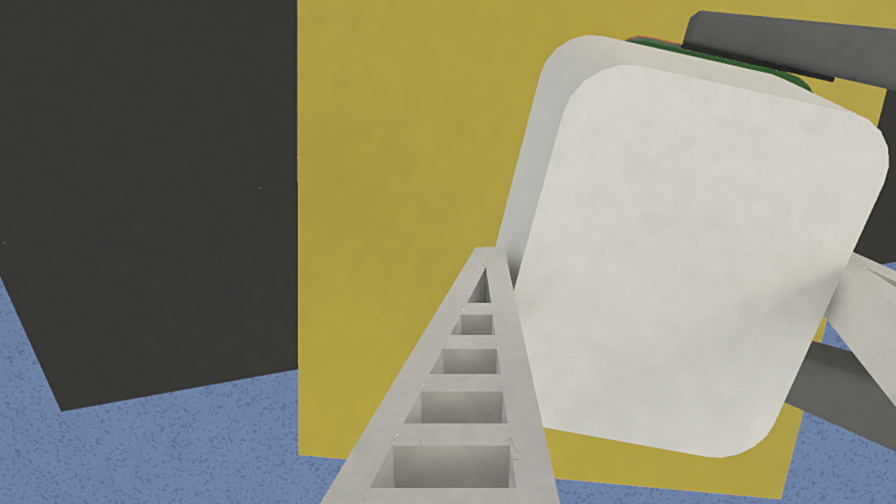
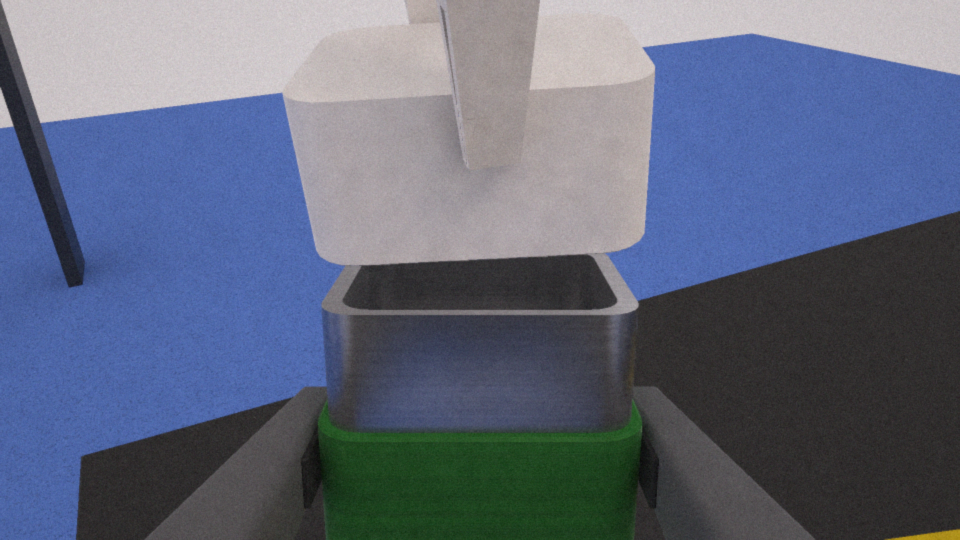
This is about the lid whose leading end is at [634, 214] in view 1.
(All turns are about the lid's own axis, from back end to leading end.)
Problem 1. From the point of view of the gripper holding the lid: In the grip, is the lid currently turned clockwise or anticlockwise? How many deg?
Clockwise, 12.2 deg
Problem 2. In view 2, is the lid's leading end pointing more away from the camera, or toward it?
Away
